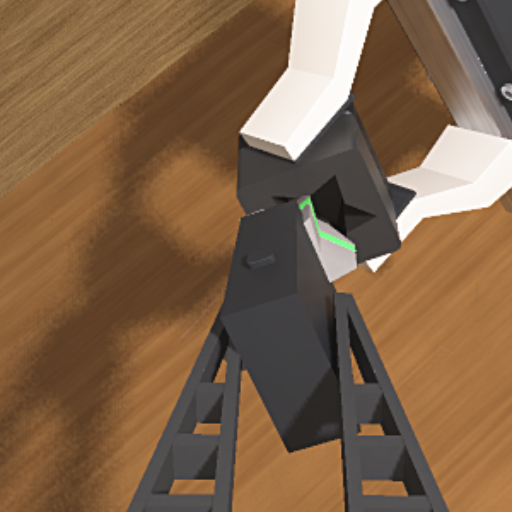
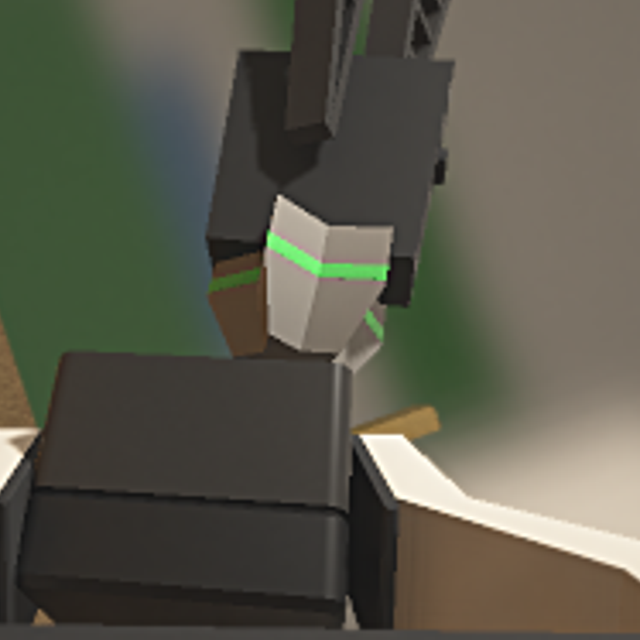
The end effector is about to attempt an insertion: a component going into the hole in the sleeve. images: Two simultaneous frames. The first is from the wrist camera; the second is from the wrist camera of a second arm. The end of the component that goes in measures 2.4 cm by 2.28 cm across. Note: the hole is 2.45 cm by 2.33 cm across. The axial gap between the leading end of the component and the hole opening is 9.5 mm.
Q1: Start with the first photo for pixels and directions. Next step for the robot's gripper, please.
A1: Swing the component's tail end 6° further from the camera, pivoting on its tip. Move the component 6 mm to the right and 7 mm further from the camera. Then slide it straight in.
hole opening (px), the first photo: (320, 220)
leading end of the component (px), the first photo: (292, 225)
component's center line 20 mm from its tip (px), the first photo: (292, 280)
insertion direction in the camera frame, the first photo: [-0.02, -0.49, 0.87]
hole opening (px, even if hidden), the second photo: (214, 418)
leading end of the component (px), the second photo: (291, 364)
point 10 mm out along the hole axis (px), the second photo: (223, 343)
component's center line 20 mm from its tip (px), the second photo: (316, 235)
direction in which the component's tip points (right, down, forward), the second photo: [-0.21, 0.84, -0.50]
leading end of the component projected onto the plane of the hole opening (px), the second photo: (286, 435)
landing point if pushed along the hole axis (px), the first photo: (291, 198)
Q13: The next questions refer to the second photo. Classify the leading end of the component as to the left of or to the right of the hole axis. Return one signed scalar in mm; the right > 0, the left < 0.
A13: 9
